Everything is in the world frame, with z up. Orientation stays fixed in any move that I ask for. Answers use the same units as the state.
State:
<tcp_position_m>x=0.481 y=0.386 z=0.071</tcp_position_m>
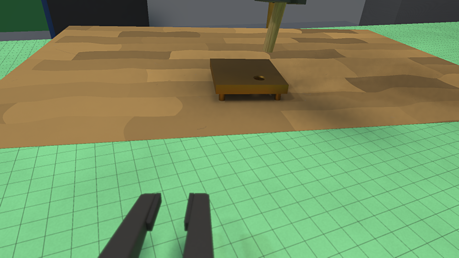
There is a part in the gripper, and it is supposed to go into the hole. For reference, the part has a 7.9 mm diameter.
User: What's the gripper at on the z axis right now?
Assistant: 0.071 m
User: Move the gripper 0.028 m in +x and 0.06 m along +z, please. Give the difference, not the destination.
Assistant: x=0.028 y=0.000 z=0.060
